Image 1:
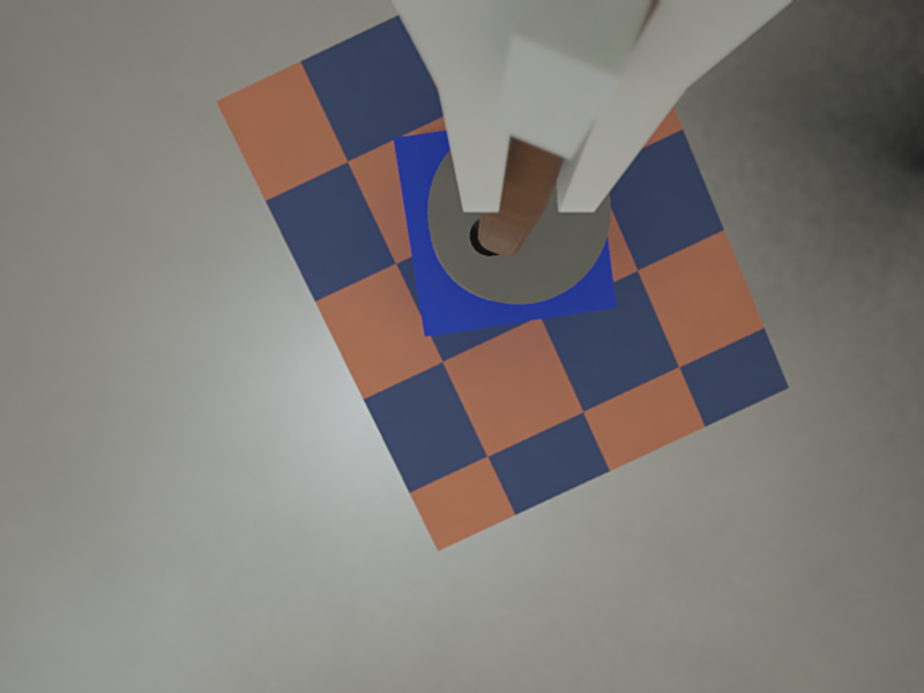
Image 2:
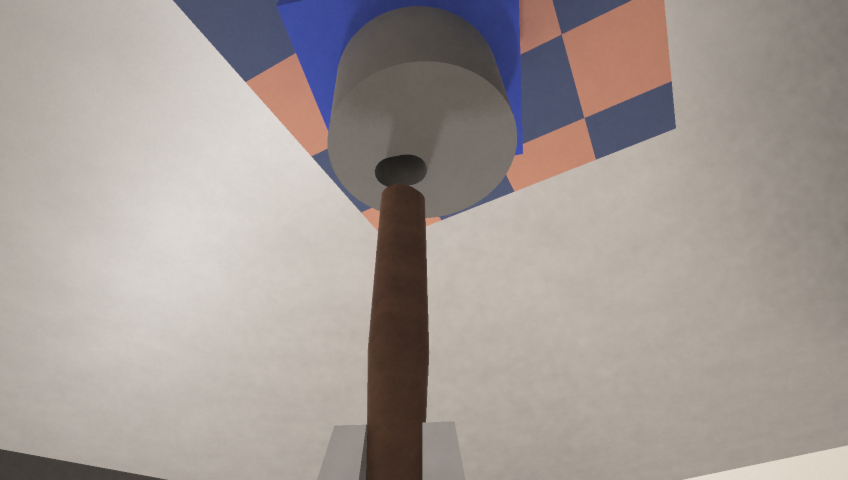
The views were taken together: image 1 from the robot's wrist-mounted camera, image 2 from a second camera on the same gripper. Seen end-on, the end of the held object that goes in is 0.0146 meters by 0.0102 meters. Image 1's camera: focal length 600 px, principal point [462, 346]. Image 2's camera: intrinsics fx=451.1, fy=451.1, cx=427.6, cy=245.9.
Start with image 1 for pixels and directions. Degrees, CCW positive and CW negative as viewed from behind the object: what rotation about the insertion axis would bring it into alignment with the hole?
31°

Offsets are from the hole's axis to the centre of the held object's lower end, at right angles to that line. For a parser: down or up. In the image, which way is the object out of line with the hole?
down

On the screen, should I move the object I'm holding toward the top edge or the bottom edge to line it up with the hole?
top

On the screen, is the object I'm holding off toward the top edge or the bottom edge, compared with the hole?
bottom

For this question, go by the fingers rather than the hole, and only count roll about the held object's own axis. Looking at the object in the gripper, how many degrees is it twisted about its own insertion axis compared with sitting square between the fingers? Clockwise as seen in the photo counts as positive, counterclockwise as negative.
22°

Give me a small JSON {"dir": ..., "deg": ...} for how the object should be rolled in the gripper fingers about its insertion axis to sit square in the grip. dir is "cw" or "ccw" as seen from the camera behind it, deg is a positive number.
{"dir": "ccw", "deg": 22}

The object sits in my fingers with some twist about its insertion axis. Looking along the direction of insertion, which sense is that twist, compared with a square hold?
Clockwise

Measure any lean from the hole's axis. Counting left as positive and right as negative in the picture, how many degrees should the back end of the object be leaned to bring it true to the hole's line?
-2°

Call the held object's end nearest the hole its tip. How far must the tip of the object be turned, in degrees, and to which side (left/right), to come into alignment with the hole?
2 degrees, left

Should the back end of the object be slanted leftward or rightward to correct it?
It should be slanted rightward.

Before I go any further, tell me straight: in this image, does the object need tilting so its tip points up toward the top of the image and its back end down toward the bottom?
Yes
